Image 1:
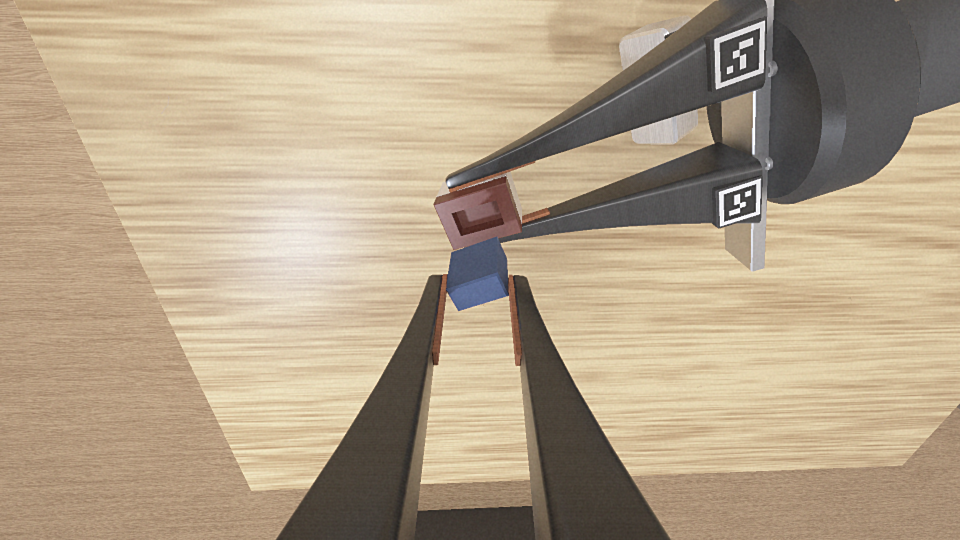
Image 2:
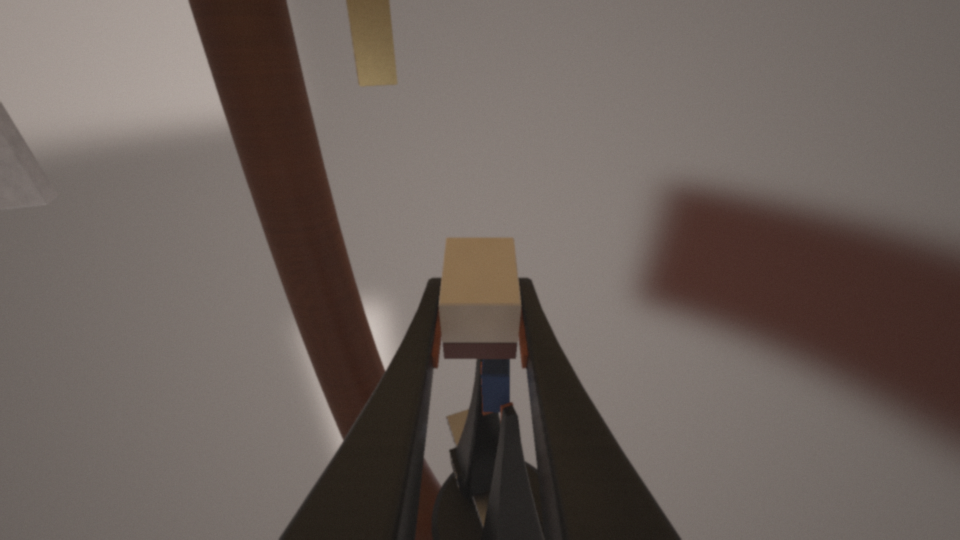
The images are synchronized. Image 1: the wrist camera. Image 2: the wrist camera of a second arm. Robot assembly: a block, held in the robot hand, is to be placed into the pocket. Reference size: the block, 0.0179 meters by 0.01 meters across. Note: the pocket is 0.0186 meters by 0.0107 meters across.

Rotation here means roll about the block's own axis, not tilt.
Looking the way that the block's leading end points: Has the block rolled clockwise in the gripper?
No
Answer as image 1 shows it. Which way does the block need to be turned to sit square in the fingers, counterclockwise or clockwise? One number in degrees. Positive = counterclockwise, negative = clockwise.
-24
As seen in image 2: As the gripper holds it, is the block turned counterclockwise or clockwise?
Clockwise
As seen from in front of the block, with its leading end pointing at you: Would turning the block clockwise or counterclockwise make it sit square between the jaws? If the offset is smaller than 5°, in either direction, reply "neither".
Counterclockwise
